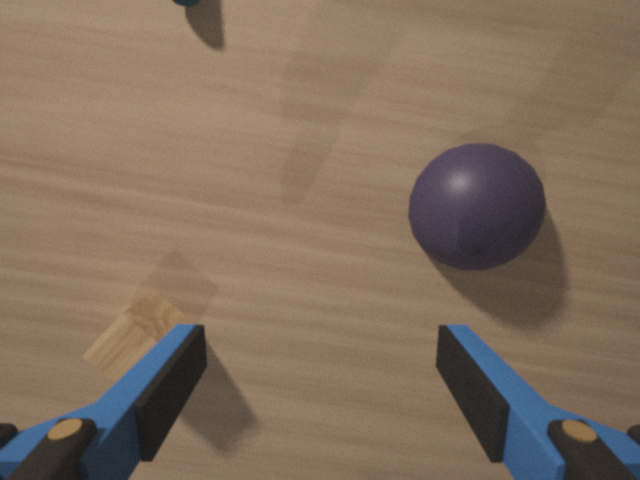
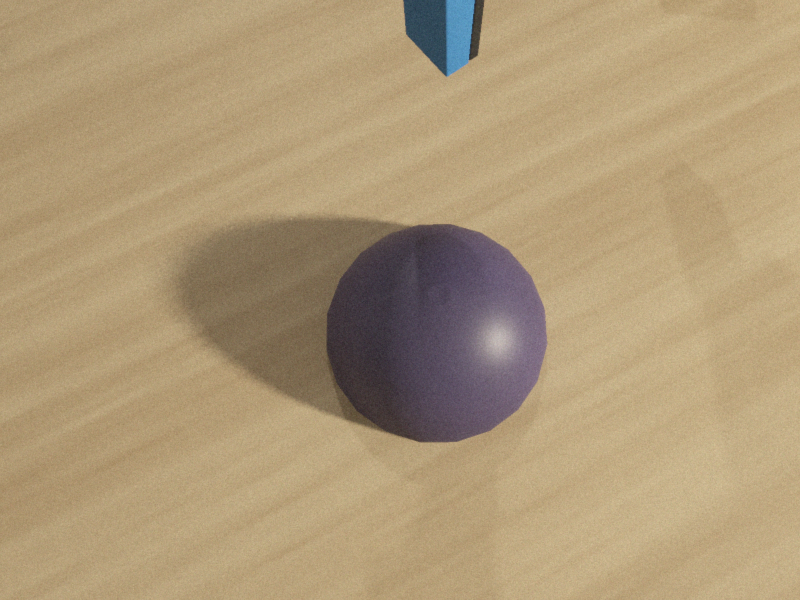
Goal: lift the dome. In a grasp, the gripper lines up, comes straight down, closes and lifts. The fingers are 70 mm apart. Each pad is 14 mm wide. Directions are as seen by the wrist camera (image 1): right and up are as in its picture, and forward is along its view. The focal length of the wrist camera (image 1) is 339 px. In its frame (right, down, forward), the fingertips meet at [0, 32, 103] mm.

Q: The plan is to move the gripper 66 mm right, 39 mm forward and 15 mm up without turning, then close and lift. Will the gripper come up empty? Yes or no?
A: Yes

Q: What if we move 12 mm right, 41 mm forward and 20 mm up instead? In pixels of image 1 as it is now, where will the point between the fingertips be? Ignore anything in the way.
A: [350, 267]

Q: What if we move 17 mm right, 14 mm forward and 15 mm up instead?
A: [369, 290]
